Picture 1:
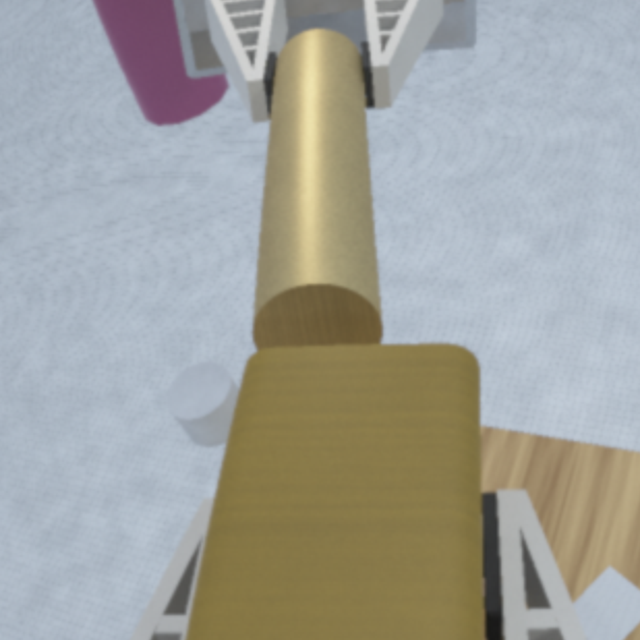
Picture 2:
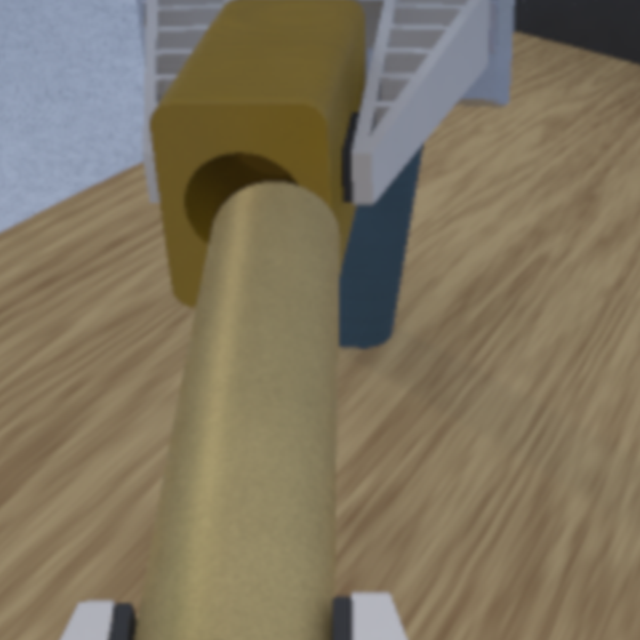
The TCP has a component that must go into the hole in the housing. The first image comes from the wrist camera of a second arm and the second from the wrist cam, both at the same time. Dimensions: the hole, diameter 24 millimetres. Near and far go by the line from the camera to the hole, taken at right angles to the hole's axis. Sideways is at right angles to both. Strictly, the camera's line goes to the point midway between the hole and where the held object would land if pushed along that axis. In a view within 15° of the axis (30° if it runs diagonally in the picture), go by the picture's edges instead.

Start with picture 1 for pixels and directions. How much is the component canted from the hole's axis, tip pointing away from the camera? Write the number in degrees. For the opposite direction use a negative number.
1
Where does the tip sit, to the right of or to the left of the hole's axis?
Left
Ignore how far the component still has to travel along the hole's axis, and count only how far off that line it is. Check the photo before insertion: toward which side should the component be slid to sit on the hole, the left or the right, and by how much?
The right, 11.3 mm
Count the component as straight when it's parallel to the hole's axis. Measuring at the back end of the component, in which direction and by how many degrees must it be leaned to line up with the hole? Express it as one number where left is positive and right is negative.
-7°
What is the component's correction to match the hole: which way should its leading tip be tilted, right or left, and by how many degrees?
Left, 7 degrees
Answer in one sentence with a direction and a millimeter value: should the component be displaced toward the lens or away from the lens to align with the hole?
It should be displaced 3.4 mm away from the lens.
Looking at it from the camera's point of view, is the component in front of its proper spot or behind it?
front
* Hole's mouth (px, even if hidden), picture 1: [371, 451]
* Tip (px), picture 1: [317, 334]
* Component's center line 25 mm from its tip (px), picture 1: [317, 245]
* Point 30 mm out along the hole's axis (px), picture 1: [384, 326]
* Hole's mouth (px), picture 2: [244, 207]
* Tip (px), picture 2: [275, 239]
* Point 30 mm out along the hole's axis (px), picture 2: [210, 290]
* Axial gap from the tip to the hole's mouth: 21.8 mm
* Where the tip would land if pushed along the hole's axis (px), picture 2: [295, 181]
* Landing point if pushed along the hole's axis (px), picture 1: [301, 427]
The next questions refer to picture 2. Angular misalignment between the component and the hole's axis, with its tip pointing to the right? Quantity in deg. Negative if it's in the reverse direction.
-6
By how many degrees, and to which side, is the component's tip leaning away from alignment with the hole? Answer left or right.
6 degrees, left
